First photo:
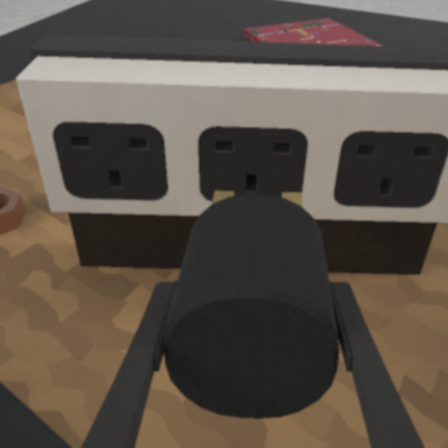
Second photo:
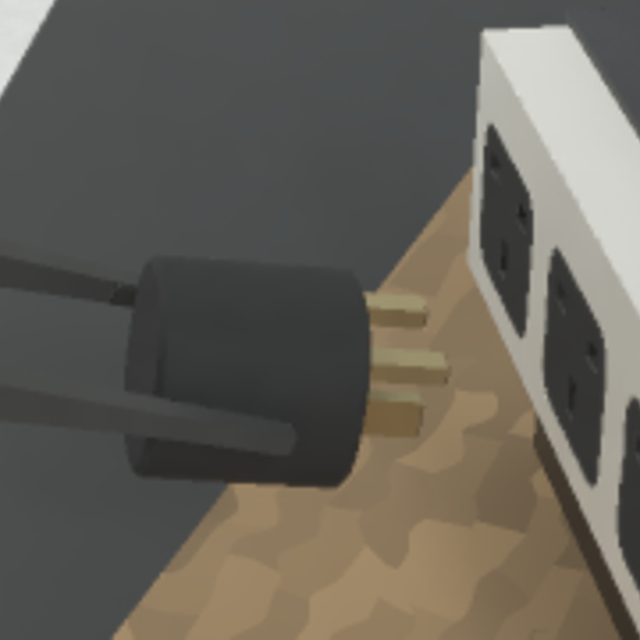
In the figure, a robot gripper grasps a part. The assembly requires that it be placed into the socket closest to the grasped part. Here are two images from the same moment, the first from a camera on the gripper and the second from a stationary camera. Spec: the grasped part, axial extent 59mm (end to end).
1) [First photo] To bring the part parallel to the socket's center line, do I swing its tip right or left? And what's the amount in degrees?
left, 2°
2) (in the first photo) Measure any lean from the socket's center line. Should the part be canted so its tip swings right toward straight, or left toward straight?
Left
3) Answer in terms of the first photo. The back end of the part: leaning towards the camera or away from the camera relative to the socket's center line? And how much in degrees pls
towards, 8°
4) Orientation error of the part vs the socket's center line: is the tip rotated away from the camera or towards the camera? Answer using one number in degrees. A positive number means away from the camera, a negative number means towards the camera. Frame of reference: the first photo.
8
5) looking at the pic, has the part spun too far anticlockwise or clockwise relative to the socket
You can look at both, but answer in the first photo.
anticlockwise
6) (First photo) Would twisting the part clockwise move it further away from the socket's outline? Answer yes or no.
No
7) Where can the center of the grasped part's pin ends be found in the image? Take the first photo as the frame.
[257, 220]
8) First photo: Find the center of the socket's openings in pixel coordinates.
[252, 167]
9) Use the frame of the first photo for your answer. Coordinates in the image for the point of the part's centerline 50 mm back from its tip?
[251, 333]
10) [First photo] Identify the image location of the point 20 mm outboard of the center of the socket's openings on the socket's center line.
[252, 199]
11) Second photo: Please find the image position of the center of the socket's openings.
[573, 365]
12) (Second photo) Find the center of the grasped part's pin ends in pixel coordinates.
[426, 382]
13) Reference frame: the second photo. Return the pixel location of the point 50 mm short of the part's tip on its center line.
[184, 366]
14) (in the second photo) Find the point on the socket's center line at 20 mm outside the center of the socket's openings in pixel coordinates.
[479, 373]
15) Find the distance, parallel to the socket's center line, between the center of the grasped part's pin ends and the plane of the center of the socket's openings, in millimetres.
31.4 mm
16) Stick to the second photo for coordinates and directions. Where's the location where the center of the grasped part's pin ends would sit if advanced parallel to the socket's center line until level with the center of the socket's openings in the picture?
[575, 370]
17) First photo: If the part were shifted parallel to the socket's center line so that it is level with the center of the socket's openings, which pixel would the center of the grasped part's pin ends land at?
[257, 167]
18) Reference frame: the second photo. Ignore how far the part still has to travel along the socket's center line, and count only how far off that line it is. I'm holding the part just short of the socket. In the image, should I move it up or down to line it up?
up
